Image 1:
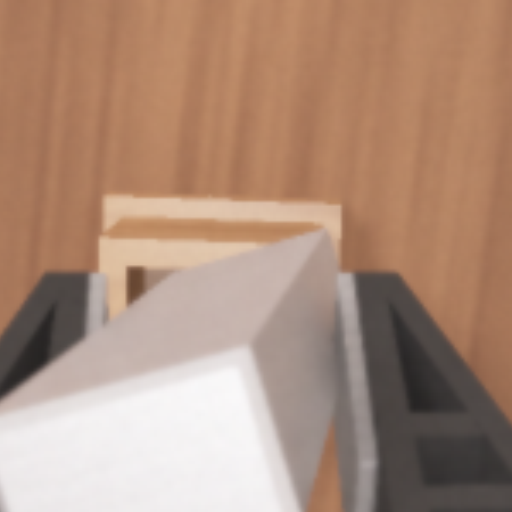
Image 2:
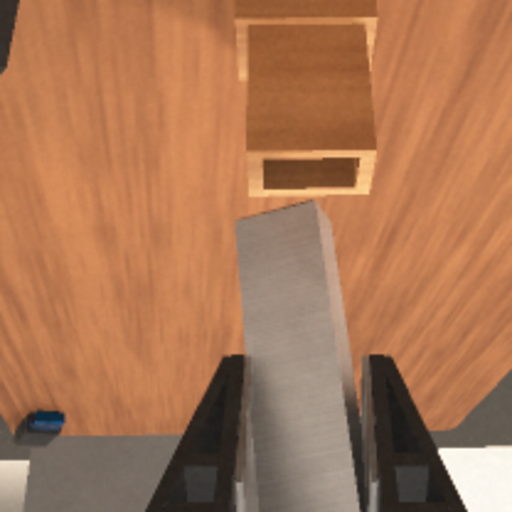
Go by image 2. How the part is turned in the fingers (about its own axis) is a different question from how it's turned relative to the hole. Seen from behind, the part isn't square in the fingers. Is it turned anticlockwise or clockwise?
anticlockwise
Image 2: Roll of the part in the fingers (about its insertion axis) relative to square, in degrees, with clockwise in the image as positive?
-17°
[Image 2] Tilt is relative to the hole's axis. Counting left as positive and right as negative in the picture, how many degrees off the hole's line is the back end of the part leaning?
-5°
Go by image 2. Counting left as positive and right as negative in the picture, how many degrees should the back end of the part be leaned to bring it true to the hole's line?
5°
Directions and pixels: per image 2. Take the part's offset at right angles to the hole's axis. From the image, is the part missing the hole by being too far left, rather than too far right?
Yes
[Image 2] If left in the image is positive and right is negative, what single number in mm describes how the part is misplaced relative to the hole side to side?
+5 mm
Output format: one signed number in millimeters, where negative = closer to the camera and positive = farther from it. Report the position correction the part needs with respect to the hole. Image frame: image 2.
-4
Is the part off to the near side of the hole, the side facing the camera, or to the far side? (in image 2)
far
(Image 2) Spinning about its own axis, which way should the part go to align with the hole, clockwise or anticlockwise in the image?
It should go clockwise.
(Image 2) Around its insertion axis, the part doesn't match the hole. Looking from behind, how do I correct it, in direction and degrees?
Clockwise by 19°
